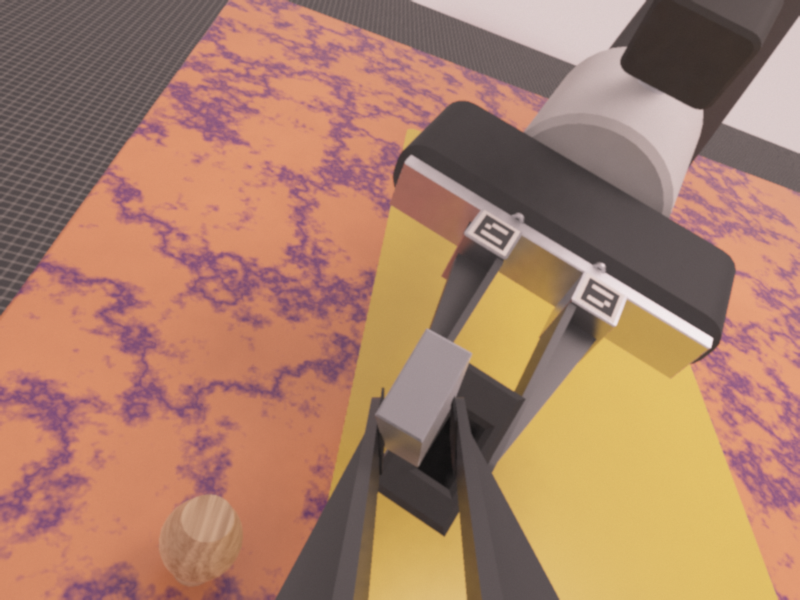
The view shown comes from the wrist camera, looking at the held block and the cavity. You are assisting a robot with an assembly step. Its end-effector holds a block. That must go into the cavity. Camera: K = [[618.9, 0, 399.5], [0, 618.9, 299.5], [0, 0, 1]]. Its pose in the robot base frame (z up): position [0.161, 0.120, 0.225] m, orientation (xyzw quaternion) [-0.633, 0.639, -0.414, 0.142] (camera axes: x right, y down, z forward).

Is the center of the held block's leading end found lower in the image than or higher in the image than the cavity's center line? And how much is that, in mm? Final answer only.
5.5 mm higher
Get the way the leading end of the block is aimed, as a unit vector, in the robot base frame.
[0.42, -0.39, -0.82]
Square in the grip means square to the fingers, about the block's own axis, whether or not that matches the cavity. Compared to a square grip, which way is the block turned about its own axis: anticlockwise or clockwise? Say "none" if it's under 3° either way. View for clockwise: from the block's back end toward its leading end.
Clockwise
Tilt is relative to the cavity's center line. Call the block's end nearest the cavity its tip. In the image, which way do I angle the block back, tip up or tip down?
Tip up
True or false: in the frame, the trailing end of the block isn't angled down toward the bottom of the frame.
True
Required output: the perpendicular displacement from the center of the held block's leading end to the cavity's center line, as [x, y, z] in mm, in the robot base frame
[-6.0, -9.4, 0.0]
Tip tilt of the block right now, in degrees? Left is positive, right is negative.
-2.9°
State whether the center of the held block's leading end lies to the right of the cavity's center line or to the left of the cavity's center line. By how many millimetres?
9.7 mm left
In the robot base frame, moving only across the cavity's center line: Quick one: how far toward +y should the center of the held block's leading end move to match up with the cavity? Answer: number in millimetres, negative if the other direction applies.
-9.4
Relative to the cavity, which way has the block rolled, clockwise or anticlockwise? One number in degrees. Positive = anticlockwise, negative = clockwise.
2.5
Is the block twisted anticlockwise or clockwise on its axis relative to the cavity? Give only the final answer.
Anticlockwise
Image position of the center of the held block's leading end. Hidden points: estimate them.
[419, 424]
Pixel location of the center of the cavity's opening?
[452, 448]
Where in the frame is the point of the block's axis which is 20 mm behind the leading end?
[421, 410]
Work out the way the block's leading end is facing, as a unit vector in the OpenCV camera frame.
[0.01, 0.34, 0.94]
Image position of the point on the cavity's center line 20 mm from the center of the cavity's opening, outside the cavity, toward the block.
[462, 447]
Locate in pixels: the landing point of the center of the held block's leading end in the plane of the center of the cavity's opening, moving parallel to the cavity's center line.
[416, 427]
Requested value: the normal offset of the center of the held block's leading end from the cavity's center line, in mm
11.2
